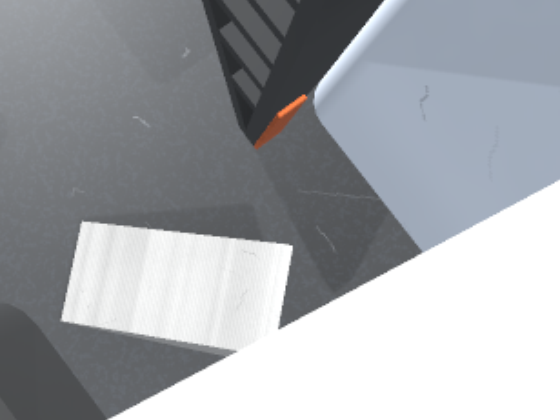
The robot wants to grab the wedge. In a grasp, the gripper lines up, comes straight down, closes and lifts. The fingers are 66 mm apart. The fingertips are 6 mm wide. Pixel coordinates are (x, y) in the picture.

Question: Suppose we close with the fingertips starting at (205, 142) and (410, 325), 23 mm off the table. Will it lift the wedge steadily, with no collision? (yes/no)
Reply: no
